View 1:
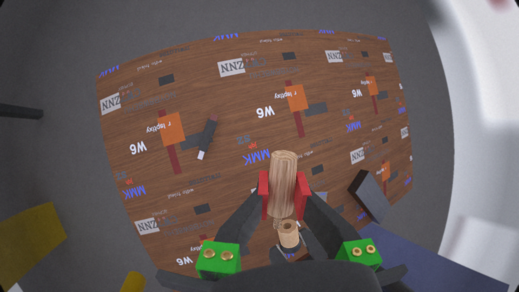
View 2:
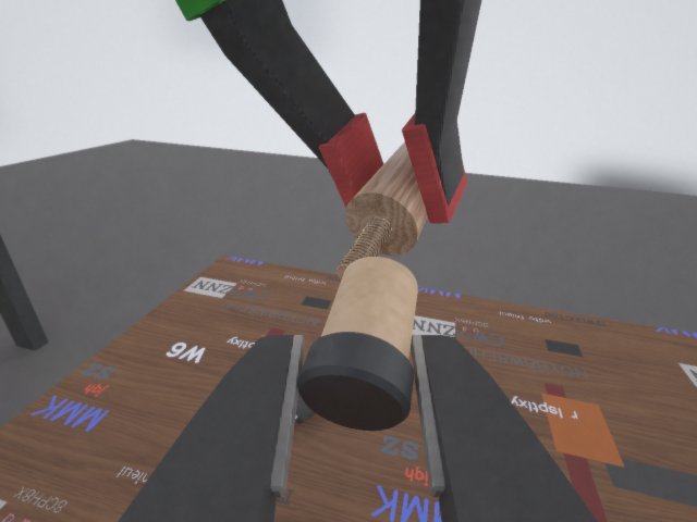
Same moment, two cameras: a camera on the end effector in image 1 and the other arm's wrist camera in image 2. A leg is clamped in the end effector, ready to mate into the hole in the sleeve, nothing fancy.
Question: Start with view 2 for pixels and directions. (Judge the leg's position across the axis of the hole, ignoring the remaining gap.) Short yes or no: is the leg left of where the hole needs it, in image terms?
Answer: Yes

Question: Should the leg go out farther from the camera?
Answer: No

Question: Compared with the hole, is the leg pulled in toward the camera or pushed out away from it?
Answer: Pushed out

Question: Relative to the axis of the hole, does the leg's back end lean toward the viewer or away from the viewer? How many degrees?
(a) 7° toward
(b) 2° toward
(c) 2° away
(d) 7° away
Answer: a

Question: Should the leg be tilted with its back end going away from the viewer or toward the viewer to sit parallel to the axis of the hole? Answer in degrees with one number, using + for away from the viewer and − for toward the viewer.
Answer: 7

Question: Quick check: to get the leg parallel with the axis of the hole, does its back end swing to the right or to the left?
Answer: left

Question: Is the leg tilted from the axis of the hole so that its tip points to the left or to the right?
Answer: left
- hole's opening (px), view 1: [287, 225]
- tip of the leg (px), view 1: [277, 226]
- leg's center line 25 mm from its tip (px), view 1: [279, 207]
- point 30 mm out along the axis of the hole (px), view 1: [282, 203]
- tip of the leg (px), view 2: [348, 275]
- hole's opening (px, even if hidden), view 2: [379, 284]
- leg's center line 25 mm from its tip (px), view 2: [382, 222]
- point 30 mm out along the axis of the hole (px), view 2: [395, 220]
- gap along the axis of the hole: 3.3 mm
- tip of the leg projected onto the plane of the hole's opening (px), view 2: [345, 284]
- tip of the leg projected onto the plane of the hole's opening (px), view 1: [277, 228]

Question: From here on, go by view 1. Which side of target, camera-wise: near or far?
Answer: Near.
